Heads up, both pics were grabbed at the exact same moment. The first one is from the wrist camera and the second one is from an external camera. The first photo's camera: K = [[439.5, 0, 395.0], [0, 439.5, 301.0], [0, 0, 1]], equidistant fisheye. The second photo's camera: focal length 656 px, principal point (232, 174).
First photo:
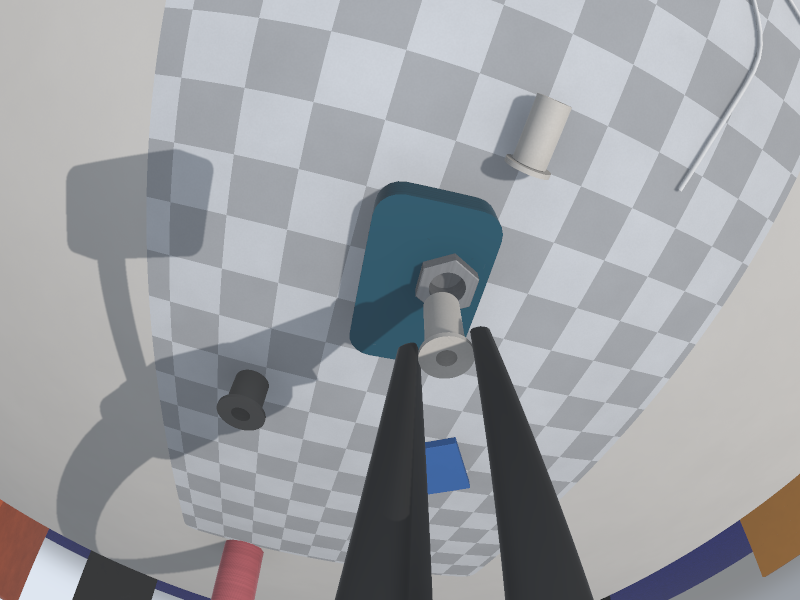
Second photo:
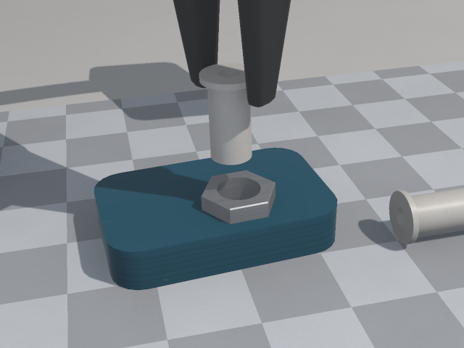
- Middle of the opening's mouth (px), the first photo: (447, 288)
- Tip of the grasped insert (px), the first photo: (441, 307)
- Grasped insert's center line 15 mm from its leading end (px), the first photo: (443, 332)
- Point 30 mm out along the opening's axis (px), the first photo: (453, 336)
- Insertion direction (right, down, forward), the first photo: [0.02, -0.57, 0.82]
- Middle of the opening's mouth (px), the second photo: (238, 188)
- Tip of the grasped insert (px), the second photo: (231, 155)
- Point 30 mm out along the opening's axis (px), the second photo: (236, 106)
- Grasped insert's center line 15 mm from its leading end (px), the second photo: (230, 113)
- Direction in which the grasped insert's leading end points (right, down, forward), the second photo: [0.03, 0.87, 0.50]
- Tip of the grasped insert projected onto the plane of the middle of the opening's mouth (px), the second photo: (232, 185)
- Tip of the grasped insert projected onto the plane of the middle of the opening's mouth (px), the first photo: (439, 290)

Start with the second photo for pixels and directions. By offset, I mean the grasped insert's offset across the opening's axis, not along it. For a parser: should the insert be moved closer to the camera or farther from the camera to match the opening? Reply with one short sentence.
It should be moved closer to the camera.

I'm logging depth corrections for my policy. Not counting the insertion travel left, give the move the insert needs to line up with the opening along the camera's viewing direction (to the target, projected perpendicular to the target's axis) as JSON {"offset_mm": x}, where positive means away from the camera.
{"offset_mm": -2.3}

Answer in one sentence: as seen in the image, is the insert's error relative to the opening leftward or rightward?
Its error is leftward.

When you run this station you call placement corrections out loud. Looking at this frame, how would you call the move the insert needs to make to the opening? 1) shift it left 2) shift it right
2
